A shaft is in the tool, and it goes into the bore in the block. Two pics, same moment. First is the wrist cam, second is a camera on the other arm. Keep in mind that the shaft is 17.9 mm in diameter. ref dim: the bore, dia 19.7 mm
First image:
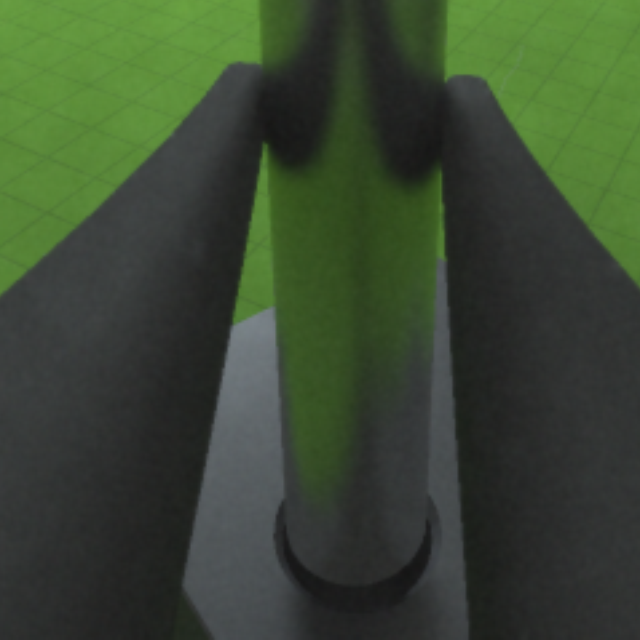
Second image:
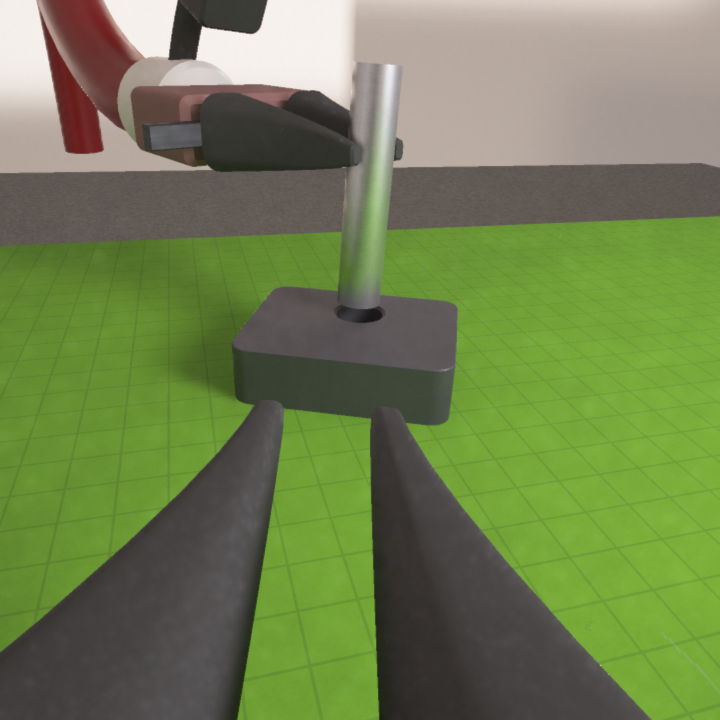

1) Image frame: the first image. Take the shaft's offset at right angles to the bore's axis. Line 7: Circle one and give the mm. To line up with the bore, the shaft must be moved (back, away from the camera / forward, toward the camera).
Back, away from the camera, 1.5 mm
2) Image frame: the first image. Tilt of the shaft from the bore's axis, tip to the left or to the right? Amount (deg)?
right, 3.2 degrees
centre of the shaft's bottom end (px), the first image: (356, 517)
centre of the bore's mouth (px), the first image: (358, 529)
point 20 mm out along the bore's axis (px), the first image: (367, 421)
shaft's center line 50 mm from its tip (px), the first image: (354, 200)
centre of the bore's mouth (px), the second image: (359, 312)
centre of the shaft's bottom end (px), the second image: (358, 301)
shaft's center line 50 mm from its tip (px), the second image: (368, 179)
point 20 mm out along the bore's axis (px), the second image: (361, 266)
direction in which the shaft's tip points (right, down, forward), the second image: [-0.08, 0.90, 0.43]
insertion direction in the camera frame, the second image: [-0.04, 0.88, 0.47]
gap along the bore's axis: 4.4 mm
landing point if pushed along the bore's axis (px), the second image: (358, 310)
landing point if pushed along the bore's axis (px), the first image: (354, 539)
